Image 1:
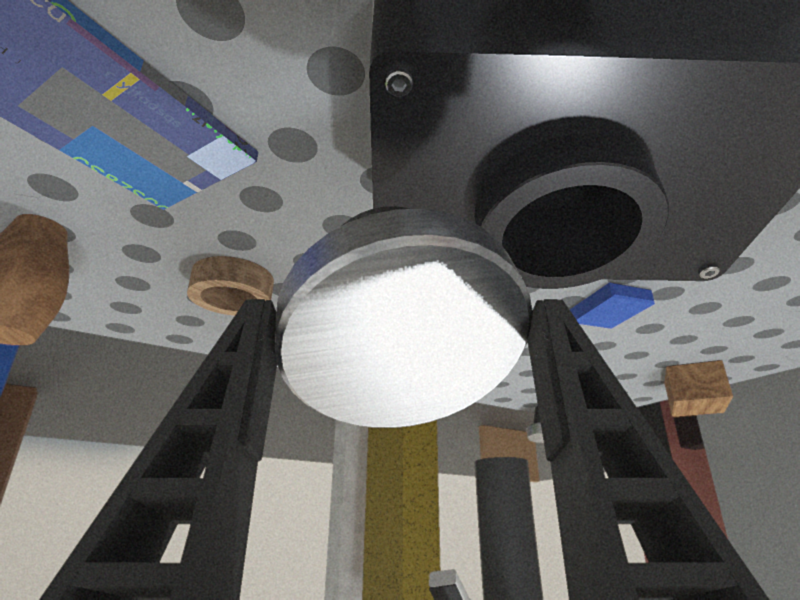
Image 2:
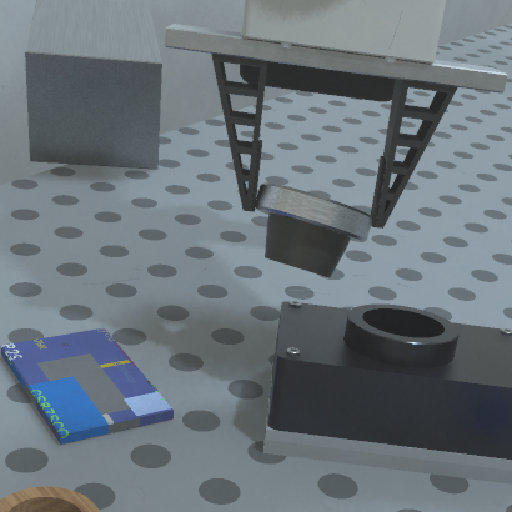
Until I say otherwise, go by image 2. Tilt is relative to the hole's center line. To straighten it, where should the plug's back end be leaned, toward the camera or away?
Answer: It should be leaned toward the camera.
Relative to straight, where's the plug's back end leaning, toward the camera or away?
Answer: It's leaning away from the camera.
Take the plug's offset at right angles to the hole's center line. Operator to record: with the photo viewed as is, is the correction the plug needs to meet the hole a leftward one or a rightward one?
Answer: Rightward
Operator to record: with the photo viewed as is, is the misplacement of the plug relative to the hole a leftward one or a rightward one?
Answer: Leftward
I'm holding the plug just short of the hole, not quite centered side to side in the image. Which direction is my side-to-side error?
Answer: Leftward.
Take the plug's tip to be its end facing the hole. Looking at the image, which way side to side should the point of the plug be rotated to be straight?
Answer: Right
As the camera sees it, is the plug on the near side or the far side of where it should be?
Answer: the far side
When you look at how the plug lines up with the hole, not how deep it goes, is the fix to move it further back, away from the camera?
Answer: No
